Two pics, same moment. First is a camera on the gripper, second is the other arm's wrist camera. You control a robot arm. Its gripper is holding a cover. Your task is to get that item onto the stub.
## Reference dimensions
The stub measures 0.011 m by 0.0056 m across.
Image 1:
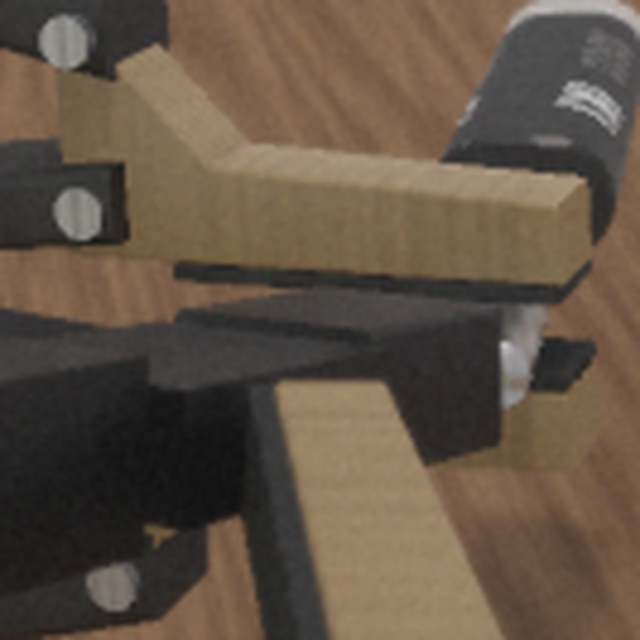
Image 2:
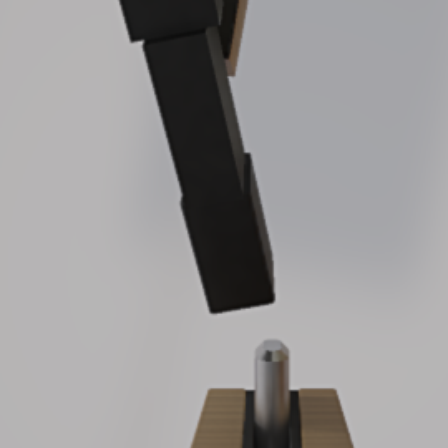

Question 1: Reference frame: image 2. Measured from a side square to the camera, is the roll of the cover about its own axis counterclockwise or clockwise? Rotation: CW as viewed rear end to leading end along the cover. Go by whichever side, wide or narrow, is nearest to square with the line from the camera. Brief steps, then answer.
Across its leading end, its midline runs from [211, 289] to [274, 278]
Square to the camera, that would run from [211, 291] to [274, 276]
So it's rolled about 7° clockwise
So: clockwise
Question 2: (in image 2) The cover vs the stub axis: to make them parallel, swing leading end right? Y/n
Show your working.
Leading end at [242, 284]
30 mm back along its center line: [198, 103]
If it were straight, that would be at [242, 89]
The difference has a component of 40.2 px left
At about 6.85 px/mm, that's 40.2 / 6.85 = 5.9 mm
Its rear end leans asin(5.9 / 30) = 11° that way, so its leading end points right
So: no
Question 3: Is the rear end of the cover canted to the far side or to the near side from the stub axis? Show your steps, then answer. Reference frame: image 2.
If it were straight, the cover would be seen about 81° from end-on
It's seen about 60° from end-on
Its rear end leans 81 - 60 = 21° to the near side, so its leading end points to the far side
So: near side
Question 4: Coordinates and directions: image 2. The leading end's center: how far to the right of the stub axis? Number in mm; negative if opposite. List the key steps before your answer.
Leading end at [242, 284], stub at [272, 344]
Gap along the axis ≈ 10.2 mm
Pushed straight on, it lands at [243, 347]
Its miss has a component of 28.9 px left
Scale that way ≈ 6.25 px/mm
Offset = 28.9 / 6.25 = 4.6 mm
So: -4.6
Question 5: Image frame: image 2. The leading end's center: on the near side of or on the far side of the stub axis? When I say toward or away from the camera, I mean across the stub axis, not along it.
near side
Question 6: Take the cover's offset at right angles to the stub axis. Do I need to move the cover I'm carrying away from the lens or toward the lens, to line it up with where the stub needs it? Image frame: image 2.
I need to move it away from the lens.
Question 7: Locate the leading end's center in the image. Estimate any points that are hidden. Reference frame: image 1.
[407, 364]
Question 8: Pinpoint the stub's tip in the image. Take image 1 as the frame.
[455, 378]
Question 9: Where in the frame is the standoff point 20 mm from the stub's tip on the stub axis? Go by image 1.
[420, 474]
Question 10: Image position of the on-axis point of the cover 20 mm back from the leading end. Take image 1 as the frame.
[256, 397]
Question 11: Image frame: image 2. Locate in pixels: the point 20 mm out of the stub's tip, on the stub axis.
[272, 220]
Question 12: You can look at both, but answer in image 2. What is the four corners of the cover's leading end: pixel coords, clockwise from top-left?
[213, 265], [273, 255], [275, 304], [209, 316]
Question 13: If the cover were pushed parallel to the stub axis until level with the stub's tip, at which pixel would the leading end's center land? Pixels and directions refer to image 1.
[426, 321]
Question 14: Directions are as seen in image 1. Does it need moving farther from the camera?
Yes.
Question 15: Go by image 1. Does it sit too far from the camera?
No.
